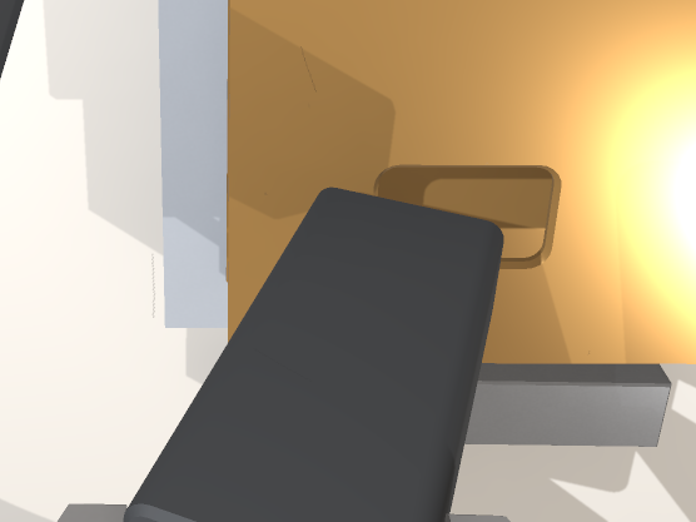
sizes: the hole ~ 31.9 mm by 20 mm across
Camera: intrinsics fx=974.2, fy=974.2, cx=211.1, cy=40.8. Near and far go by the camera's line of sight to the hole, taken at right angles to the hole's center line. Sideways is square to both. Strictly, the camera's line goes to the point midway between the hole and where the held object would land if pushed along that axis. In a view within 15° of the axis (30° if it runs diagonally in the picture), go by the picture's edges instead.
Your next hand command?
Swing the held part's rear end 19 degrees to the right and 10 degrees away from the viewer, pivoting on its tip. Move the held part 11.9 mm to the right and 7.4 mm away from the viewer. Then push it straight in.

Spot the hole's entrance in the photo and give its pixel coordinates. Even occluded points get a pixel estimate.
x=464, y=218

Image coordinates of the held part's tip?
x=404, y=251

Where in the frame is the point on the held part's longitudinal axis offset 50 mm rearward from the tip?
x=325, y=452

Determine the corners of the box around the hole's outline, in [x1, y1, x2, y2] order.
[373, 169, 558, 264]

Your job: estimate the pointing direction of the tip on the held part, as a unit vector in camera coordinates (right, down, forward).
[0.37, -0.31, 0.88]

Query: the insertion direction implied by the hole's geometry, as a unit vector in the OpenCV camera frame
[0.00, -0.37, 0.93]

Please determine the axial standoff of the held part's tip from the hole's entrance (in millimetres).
14.4 mm

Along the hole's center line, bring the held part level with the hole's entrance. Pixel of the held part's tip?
x=389, y=206

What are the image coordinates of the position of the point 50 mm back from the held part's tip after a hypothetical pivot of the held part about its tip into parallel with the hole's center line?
x=477, y=484
